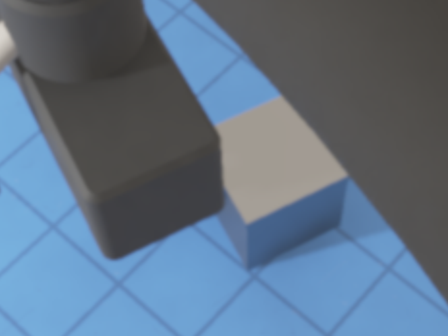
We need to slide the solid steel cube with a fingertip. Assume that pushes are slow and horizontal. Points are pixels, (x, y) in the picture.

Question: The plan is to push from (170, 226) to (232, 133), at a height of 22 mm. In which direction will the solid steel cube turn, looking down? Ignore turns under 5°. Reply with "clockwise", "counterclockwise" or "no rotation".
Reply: clockwise

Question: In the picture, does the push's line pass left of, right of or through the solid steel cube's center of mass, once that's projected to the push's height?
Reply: Left of it

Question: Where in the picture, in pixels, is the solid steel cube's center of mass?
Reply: (270, 181)
